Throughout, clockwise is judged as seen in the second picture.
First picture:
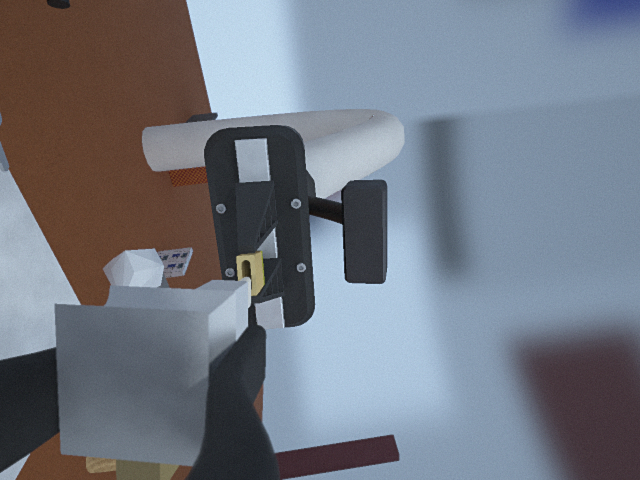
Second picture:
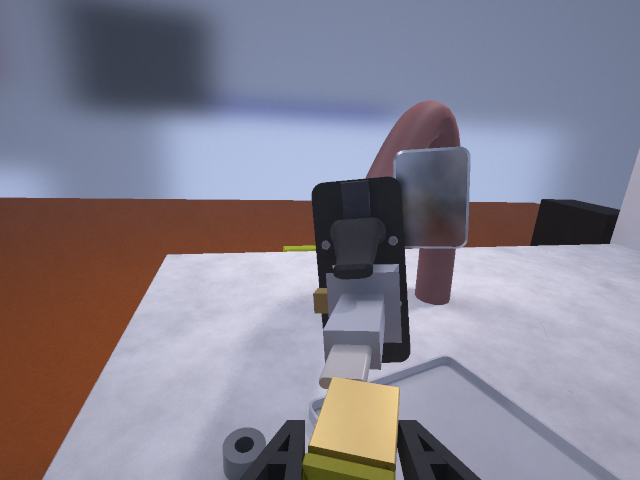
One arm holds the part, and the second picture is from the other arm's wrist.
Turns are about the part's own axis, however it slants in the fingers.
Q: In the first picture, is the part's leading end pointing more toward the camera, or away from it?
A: away
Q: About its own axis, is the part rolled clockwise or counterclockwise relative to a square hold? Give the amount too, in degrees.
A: clockwise, 1 degree
